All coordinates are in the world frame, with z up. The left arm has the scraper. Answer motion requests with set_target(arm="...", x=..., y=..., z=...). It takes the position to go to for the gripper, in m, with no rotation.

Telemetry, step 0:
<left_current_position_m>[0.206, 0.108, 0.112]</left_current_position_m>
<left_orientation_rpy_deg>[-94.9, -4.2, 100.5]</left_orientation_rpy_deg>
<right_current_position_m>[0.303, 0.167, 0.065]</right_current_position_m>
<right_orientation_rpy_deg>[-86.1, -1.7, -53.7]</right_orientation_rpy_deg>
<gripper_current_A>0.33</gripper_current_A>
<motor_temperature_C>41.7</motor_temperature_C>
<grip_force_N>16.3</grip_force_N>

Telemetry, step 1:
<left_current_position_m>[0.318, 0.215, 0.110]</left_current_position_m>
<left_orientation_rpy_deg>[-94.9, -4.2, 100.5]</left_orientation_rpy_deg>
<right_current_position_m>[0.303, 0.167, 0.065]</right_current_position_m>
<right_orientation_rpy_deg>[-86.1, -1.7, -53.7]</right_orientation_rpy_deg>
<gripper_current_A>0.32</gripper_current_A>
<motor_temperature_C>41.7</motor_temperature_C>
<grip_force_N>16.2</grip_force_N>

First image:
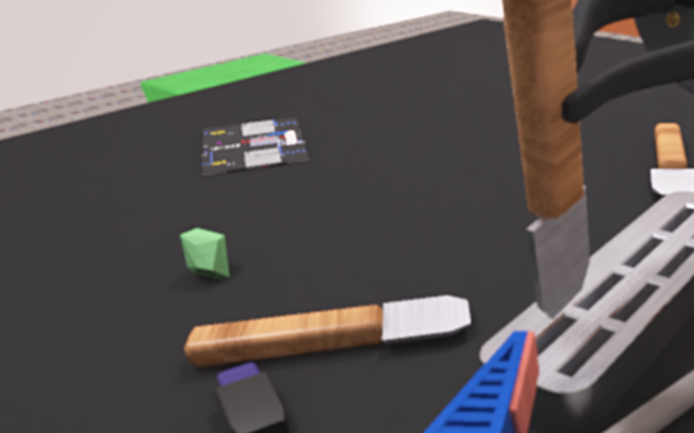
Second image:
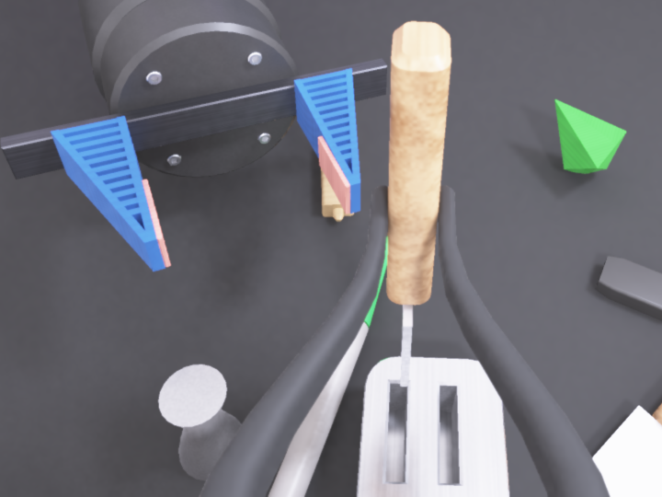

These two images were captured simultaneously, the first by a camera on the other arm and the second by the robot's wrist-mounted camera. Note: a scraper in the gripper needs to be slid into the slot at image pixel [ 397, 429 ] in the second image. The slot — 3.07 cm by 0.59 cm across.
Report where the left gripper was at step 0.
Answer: [0.206, 0.108, 0.112]
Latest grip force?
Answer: 16.2 N
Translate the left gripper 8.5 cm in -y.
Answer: set_target(arm="left", x=0.318, y=0.130, z=0.110)
